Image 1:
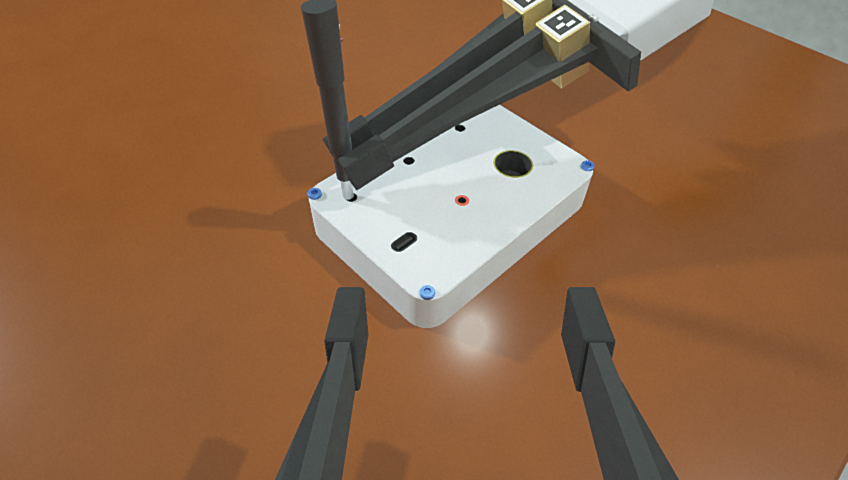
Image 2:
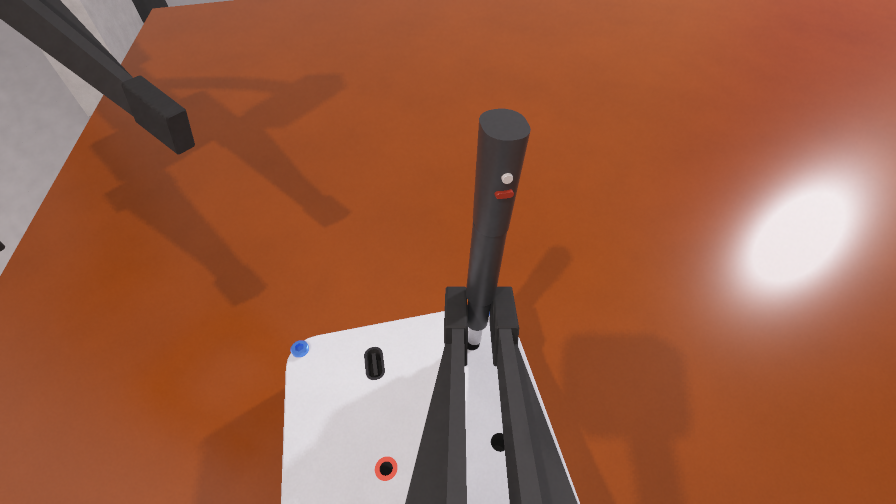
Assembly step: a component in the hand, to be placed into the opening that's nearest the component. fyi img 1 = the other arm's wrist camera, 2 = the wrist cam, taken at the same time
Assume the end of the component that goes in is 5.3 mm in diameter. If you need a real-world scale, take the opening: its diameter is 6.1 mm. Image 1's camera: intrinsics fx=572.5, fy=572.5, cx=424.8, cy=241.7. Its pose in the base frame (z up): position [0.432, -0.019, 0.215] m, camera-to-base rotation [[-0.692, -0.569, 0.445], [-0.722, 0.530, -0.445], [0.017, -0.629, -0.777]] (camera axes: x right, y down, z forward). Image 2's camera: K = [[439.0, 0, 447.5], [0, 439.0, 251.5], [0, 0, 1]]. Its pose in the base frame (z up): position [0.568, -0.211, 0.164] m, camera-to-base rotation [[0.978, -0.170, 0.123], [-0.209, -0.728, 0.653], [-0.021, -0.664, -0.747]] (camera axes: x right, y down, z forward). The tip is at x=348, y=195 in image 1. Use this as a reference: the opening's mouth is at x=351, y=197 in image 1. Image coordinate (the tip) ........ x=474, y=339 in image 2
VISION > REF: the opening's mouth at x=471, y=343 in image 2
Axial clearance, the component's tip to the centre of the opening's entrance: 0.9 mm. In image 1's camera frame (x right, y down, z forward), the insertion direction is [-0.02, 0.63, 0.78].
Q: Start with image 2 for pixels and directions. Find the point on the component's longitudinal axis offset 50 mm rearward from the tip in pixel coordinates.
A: x=486, y=254
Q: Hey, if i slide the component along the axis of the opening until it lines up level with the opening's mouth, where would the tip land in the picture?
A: x=474, y=340
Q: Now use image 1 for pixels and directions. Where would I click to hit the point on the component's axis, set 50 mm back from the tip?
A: x=334, y=109
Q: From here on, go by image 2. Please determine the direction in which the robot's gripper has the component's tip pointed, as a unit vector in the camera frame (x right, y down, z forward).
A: [-0.03, 0.66, 0.75]
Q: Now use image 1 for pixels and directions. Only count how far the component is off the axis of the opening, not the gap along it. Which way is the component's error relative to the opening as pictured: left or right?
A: Left
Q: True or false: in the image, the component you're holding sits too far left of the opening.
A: True
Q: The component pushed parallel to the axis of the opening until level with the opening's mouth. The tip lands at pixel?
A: x=348, y=197
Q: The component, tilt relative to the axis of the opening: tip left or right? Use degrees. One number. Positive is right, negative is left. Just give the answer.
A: 1.1
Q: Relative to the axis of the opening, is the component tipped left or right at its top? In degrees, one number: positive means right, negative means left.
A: -1.1
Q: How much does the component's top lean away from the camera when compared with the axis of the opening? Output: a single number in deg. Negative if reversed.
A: 2.6
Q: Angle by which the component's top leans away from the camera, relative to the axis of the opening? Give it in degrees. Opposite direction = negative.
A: 2.6
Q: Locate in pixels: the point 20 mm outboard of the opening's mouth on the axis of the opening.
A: x=347, y=167
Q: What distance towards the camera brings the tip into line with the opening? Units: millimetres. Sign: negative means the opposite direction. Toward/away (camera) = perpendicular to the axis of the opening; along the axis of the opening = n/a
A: 0.4
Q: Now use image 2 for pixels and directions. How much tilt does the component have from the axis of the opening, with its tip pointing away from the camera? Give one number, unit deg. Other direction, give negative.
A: -0.3
